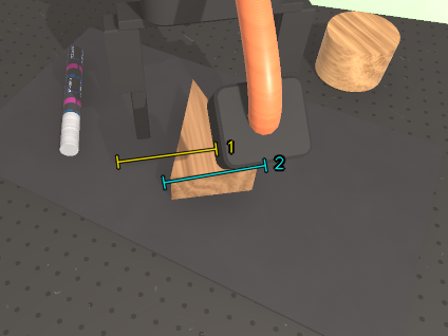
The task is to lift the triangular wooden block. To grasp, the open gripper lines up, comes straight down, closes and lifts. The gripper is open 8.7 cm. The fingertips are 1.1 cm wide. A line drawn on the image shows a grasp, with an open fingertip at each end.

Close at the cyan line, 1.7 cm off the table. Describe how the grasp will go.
It's held firmly, and lifts cleanly.
